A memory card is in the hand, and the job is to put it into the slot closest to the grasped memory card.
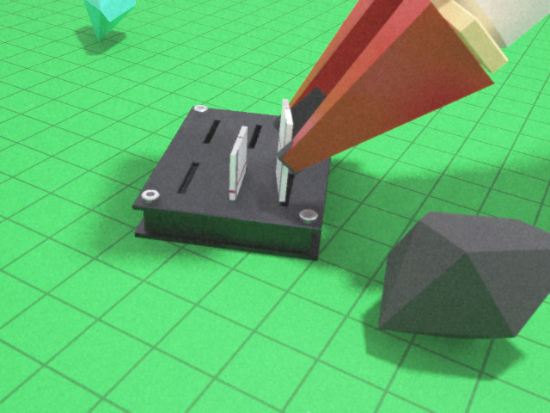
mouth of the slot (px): [287, 189]
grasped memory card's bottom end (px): [280, 186]
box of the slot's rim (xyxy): [280, 173, 294, 206]
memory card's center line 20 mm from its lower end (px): [284, 140]
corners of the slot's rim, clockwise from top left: [288, 173], [294, 173], [287, 206], [280, 205]
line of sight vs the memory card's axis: 61°
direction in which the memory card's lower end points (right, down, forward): [-0.08, 0.86, 0.51]
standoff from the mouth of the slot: 1 mm
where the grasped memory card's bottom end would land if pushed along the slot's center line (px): [280, 188]
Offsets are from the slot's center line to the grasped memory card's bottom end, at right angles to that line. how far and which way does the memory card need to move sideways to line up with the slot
3 mm right
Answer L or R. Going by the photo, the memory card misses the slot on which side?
L
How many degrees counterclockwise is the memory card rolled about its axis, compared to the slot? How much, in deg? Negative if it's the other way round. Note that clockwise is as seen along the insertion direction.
+11
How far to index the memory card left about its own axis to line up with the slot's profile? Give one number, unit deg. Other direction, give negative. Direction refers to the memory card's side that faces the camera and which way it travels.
+11
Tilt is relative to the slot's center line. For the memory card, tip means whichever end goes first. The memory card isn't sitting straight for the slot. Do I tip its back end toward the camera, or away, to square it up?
Toward
